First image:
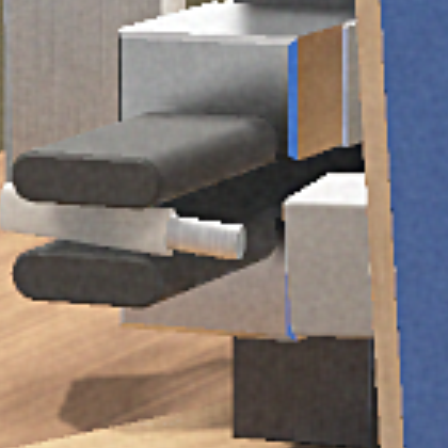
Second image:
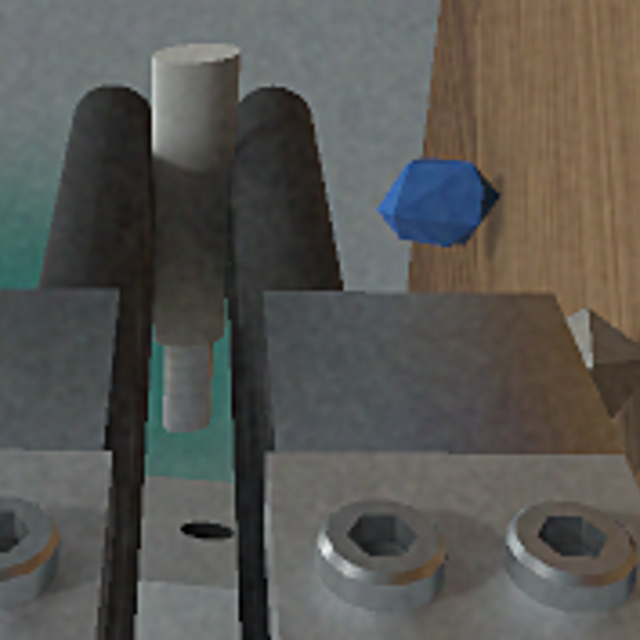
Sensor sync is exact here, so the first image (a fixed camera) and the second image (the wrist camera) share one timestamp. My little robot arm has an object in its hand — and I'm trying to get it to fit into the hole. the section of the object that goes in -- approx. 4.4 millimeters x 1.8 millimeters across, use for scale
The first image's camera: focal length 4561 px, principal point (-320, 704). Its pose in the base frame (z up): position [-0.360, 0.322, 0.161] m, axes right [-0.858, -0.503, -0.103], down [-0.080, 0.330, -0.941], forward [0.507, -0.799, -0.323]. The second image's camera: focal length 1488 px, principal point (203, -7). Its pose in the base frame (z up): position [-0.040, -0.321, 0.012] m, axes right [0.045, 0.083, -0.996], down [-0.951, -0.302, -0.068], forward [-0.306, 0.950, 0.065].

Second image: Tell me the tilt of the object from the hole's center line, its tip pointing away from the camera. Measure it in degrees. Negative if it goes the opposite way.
+22
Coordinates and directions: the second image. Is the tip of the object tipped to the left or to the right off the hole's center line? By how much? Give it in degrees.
1 deg right
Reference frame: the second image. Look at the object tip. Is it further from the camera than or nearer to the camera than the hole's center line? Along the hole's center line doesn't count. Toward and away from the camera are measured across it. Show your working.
The second image: tip at (186, 424), hole at (207, 531)
The first image: tip at (240, 243), hole at (309, 254)
Let g be the gap along the axis, d the offset away from the second image's camera, and s the offset to the right in the second image
s ≈ -2.4 mm
In the second image it looks 9.1 mm out along the axis: 0.79 g + 0.61 d + 0.01 s = 9.1
In the first image it looks 8.8 mm out along the axis: 0.92 g + 0.38 d - 0.08 s = 8.8
Solving: g = 6.8 mm, d = 6.1 mm
Final answer: further
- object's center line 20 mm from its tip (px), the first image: (134, 227)
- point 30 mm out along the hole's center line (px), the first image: (98, 247)
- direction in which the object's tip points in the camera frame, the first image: [0.61, 0.19, -0.77]
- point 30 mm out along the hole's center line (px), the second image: (223, 228)
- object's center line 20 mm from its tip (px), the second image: (190, 284)
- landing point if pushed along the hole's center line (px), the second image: (183, 488)
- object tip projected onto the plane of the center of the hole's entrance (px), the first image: (290, 245)
